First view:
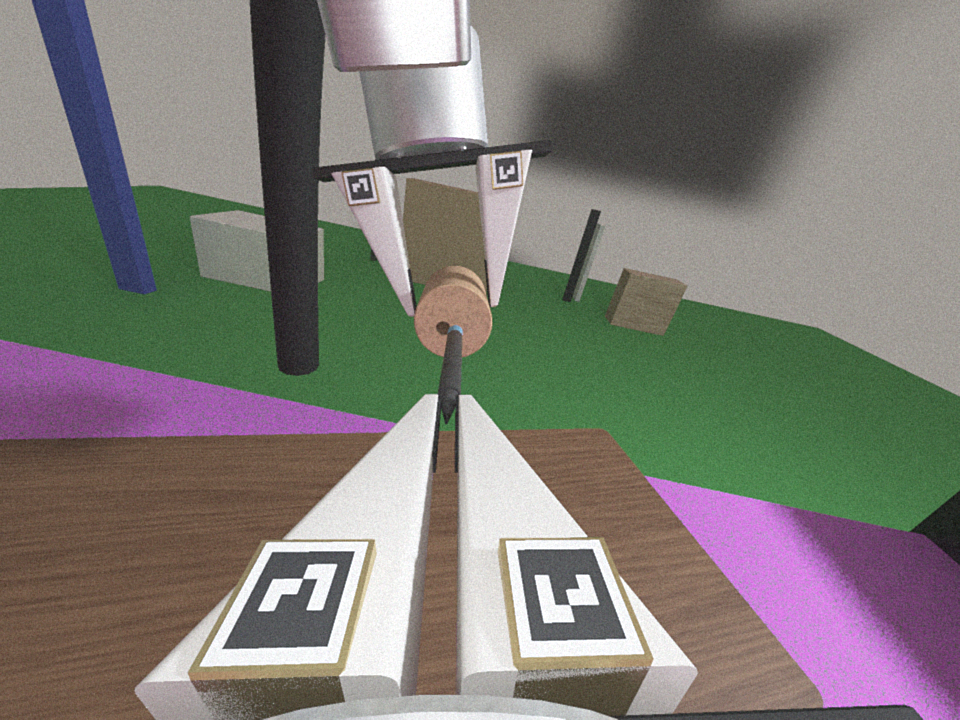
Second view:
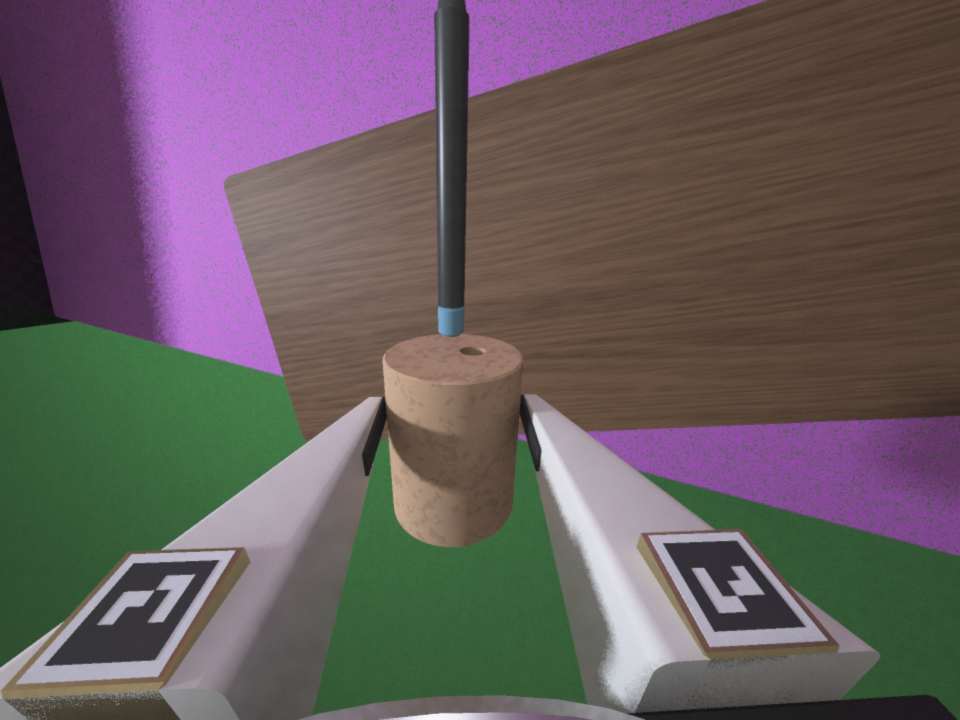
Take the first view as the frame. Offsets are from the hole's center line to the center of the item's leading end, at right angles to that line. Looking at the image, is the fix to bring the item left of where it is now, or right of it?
The fix is to bring it left.
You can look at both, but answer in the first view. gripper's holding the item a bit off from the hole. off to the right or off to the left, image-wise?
to the right
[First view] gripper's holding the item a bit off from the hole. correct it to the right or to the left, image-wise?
to the left
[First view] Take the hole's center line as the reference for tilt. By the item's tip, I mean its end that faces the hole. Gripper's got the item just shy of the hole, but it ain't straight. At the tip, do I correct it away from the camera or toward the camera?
Toward
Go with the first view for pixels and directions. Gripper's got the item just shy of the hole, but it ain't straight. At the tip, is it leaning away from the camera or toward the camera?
Away
